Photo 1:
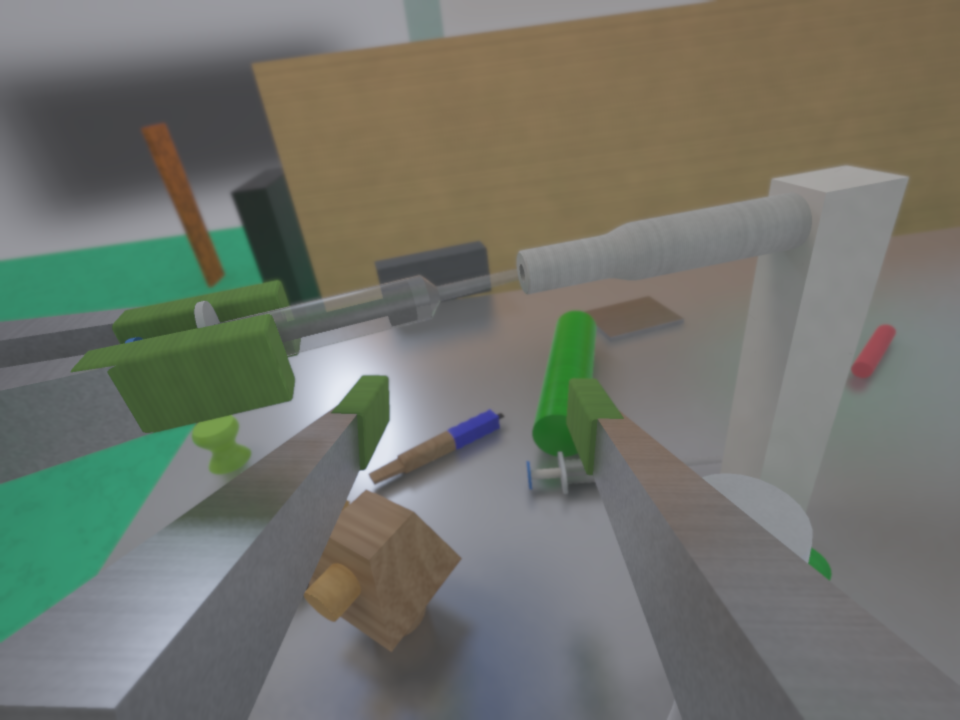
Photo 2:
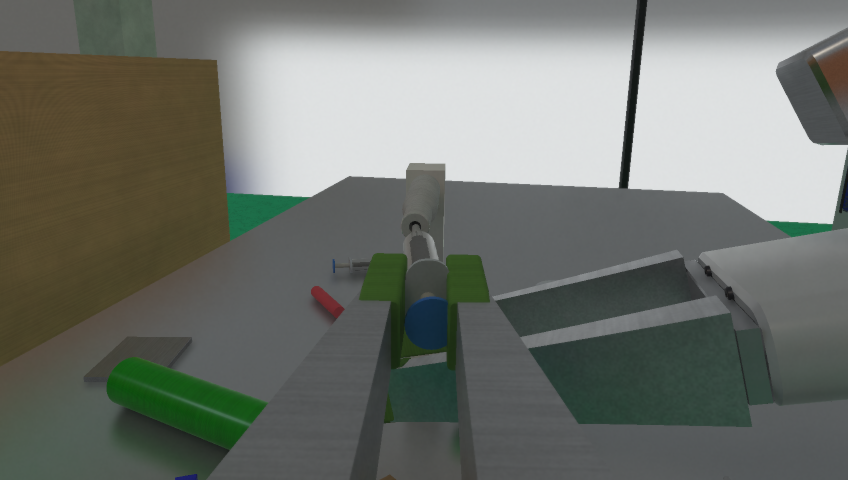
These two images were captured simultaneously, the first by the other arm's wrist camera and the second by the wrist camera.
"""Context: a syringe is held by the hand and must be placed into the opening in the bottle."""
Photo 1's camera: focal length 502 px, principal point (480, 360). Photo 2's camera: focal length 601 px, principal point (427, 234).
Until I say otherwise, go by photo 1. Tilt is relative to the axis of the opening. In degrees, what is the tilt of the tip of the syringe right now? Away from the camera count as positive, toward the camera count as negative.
+6°
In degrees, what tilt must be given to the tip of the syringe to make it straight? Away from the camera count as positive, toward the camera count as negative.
-6°
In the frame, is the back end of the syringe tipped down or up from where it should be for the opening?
down
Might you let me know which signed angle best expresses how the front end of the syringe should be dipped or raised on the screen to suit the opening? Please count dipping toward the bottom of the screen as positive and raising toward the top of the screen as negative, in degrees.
+3°
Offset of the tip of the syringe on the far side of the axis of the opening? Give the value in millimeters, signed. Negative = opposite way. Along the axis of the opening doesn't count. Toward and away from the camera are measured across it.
-0.3
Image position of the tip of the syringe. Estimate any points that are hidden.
(516, 274)
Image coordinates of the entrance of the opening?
(522, 273)
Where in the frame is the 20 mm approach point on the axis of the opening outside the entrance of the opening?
(442, 288)
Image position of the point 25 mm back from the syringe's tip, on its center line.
(417, 299)
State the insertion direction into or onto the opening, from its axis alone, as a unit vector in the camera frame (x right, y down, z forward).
[0.97, -0.21, 0.12]
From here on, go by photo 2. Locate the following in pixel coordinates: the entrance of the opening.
(415, 227)
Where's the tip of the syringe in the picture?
(415, 227)
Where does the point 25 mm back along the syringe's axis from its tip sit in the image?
(419, 248)
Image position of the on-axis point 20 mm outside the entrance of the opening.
(411, 241)
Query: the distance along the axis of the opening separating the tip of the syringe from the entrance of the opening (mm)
1.5 mm
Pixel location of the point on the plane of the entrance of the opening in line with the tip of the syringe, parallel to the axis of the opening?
(416, 226)
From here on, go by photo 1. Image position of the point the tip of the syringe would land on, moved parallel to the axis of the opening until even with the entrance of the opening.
(522, 273)
